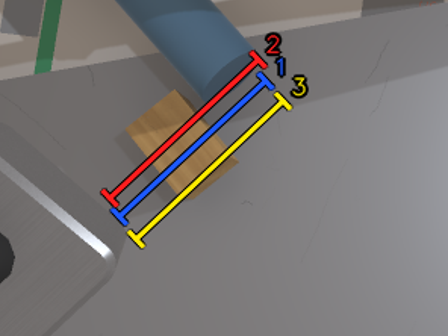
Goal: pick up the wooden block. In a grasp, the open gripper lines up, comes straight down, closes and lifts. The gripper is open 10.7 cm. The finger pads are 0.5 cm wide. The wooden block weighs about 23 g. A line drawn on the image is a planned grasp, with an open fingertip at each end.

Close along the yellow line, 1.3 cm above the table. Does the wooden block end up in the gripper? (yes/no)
yes
